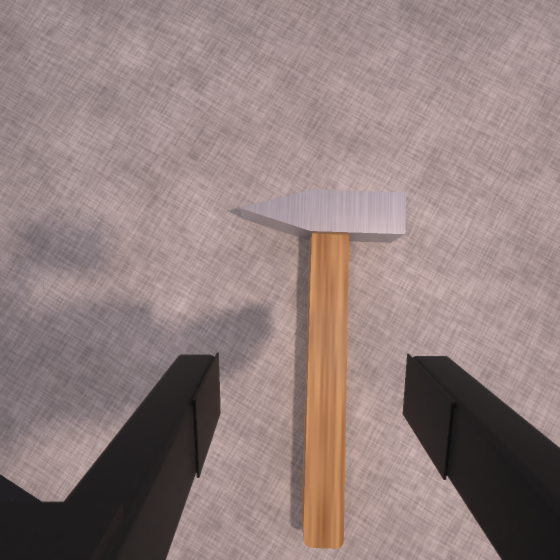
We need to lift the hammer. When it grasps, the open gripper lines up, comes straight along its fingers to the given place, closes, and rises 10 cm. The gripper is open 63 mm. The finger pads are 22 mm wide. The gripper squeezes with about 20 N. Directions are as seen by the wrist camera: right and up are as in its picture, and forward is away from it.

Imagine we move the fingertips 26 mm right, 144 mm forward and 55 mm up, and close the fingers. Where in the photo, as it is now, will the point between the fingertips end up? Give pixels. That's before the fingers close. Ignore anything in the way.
(326, 254)

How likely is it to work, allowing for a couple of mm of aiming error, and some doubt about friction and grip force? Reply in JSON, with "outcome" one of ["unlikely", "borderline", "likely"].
{"outcome": "likely"}
